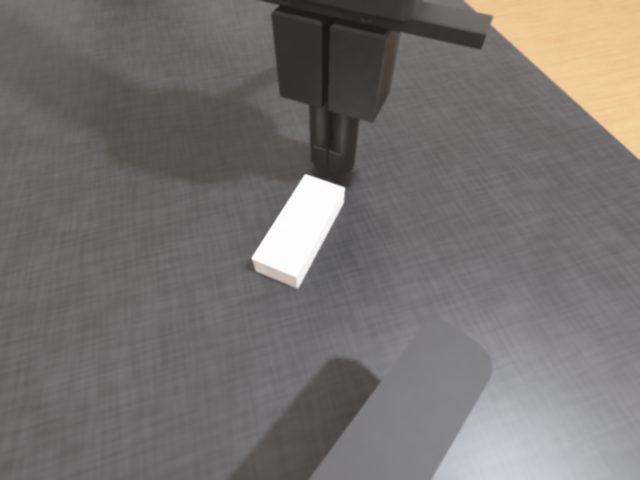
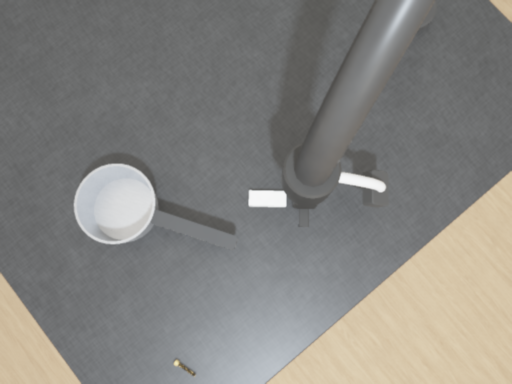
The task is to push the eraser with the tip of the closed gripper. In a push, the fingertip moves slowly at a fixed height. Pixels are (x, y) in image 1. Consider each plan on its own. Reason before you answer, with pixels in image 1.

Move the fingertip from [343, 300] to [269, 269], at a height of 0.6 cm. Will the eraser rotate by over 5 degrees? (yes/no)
Center of mass: [301, 228]
Looking along the push, its line passes 2.9 cm left of the center of mass.
Pushing on the left turns it clockwise.
Answer: yes

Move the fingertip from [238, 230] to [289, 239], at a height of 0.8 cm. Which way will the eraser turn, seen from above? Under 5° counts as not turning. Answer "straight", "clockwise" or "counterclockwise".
Center of mass: [301, 228]
Looking along the push, its line passes 0.9 cm right of the center of mass.
Pushing on the right turns it counterclockwise.
Answer: counterclockwise

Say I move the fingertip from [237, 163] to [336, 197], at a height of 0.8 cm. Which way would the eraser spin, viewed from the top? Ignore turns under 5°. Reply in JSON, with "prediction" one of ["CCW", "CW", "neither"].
Center of mass: [301, 228]
Looking along the push, its line passes 2.6 cm left of the center of mass.
Pushing on the left turns it clockwise.
Answer: {"prediction": "CW"}

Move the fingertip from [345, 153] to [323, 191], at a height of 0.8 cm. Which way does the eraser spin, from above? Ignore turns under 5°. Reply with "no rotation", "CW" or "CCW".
Center of mass: [301, 228]
The line of the push goes through the center of mass.
That leaves almost no lever to turn it.
Answer: no rotation

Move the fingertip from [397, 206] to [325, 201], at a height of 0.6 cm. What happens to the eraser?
Center of mass: [301, 228]
Looking along the push, its line passes 1.9 cm right of the center of mass.
Pushing on the right turns it counterclockwise.
Answer: It slides, and turns counterclockwise by about 30° (seen from above).
